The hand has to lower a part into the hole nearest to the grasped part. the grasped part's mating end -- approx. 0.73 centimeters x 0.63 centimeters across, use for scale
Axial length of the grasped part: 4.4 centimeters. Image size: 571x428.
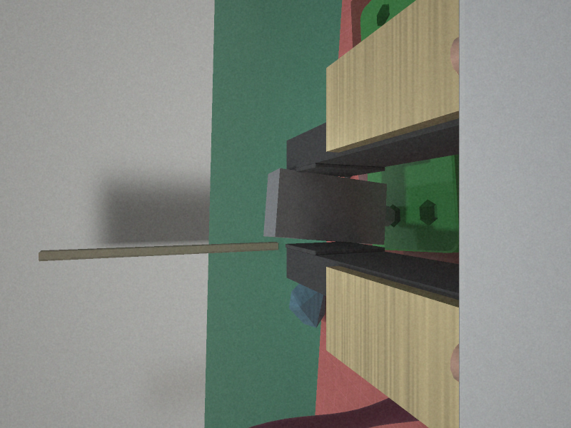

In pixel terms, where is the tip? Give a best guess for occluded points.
[389, 216]

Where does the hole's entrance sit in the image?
[393, 215]

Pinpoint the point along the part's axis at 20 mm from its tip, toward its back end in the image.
[339, 211]

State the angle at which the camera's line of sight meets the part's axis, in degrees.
53.1°

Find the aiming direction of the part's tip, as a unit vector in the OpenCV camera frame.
[0.93, 0.10, 0.34]

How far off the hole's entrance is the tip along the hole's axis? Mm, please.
1.4 mm

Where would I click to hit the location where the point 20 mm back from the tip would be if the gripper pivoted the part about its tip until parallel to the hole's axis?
[340, 216]

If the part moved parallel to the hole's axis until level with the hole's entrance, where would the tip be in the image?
[392, 216]

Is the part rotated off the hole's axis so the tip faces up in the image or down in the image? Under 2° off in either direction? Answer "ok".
Down

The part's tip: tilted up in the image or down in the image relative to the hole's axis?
Down

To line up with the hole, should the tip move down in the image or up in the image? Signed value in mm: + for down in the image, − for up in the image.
-0.3

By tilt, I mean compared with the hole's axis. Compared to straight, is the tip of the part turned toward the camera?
Yes

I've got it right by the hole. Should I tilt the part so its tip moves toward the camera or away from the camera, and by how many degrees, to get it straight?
Tip away from the camera, 1.8°

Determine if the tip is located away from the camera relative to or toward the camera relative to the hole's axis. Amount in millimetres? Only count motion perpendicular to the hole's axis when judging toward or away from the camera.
Away, 0.4 mm
